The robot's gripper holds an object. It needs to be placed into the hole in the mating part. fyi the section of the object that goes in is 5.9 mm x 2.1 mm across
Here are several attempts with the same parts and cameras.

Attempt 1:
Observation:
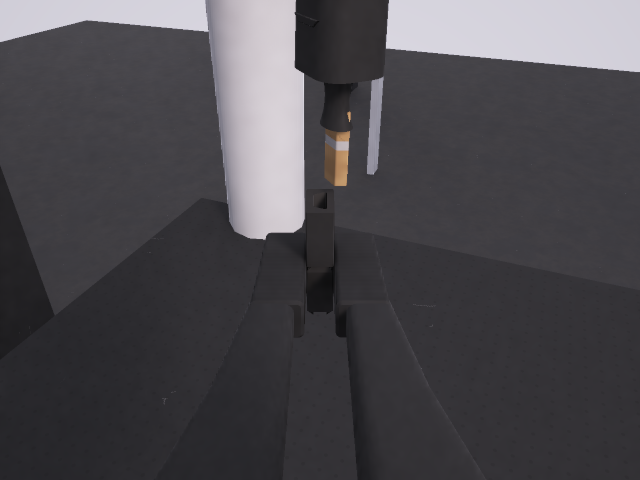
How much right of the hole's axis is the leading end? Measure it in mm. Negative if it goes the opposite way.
2.5

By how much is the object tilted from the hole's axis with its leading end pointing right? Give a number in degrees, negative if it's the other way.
-1.2

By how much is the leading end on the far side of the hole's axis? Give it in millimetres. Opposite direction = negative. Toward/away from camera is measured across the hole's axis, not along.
2.6
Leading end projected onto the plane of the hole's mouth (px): (333, 193)

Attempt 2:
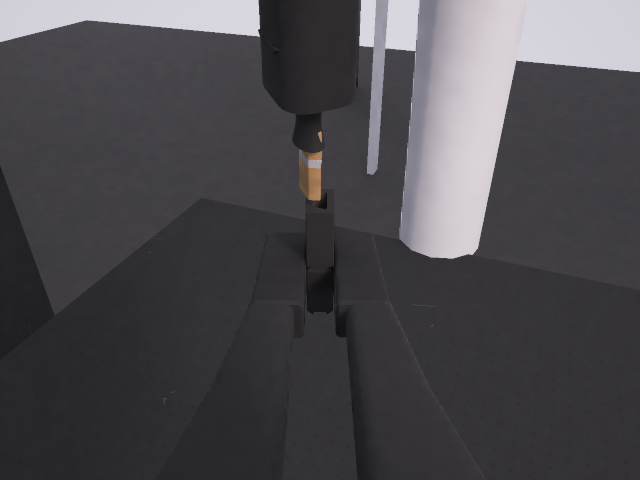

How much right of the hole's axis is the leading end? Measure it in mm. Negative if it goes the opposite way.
-2.0

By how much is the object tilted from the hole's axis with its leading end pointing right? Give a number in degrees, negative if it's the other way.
-0.4

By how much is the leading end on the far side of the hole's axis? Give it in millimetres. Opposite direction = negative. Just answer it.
-1.0
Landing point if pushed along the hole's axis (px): (309, 203)

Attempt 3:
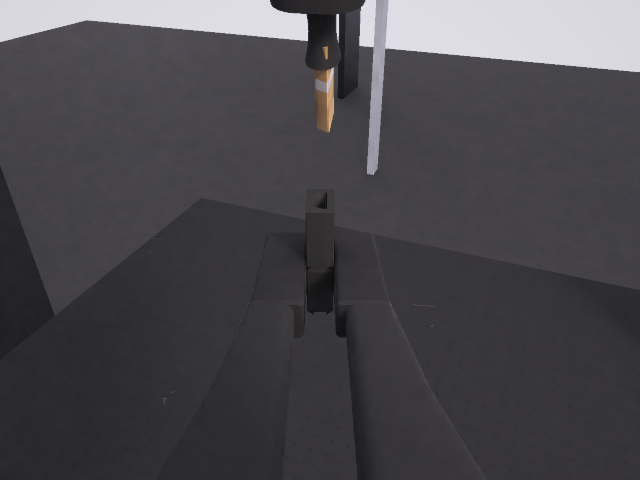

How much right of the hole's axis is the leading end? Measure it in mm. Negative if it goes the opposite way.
0.9

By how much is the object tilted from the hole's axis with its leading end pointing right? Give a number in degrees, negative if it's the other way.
1.9

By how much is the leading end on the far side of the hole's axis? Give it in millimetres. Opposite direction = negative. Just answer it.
-4.6
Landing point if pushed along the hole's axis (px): (324, 212)

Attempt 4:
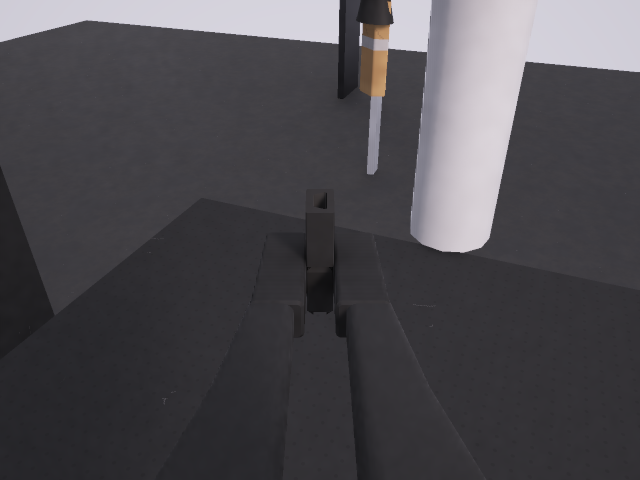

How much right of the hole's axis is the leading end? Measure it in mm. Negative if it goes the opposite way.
8.2

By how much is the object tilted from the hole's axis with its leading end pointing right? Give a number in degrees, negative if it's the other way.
-0.3
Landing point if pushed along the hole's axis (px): (364, 201)

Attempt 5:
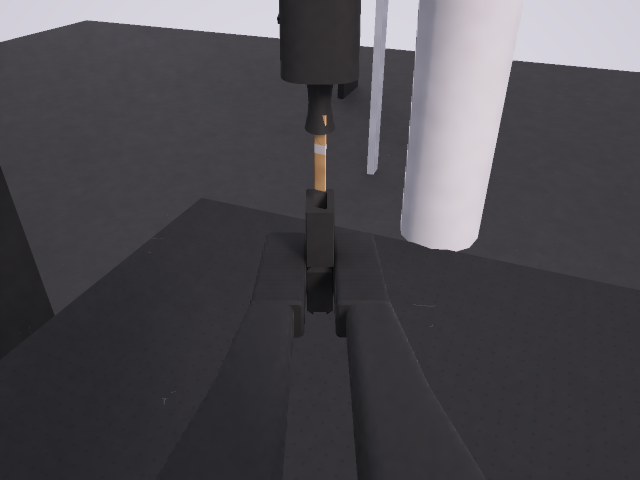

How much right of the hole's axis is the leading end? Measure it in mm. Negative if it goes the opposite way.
0.0

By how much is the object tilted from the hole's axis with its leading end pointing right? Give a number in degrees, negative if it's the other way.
0.0

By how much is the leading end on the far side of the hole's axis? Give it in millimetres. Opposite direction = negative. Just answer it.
0.0
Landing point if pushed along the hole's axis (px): (320, 200)
